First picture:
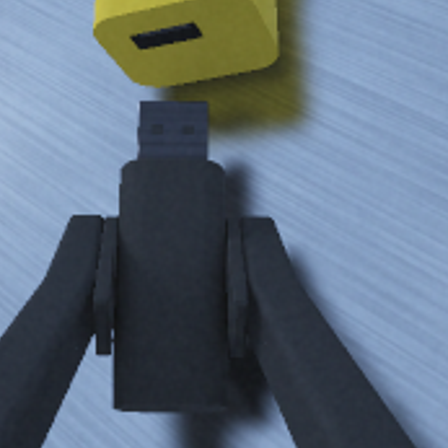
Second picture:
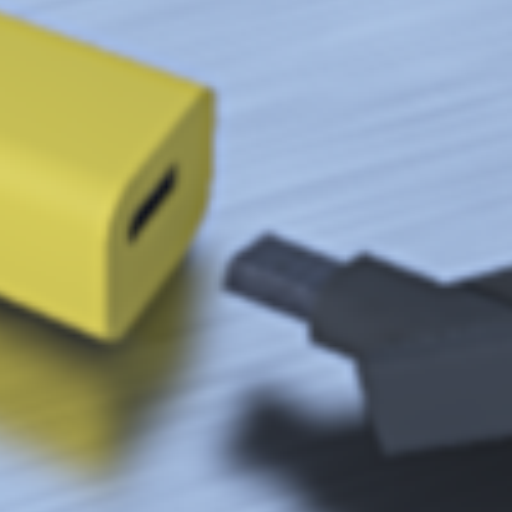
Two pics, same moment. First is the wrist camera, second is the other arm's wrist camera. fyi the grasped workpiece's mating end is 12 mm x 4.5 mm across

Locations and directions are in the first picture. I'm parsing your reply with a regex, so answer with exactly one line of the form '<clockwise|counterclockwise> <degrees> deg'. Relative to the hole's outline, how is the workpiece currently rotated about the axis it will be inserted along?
clockwise 21.9 deg

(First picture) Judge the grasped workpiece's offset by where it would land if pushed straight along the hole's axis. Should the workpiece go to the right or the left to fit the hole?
It should go to the left.

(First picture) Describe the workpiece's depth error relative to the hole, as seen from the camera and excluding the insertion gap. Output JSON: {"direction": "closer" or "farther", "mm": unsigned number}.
{"direction": "farther", "mm": 3.3}

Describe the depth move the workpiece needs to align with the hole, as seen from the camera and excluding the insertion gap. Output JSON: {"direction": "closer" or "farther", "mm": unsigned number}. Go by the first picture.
{"direction": "closer", "mm": 3.3}

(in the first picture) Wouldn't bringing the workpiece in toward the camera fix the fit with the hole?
Yes
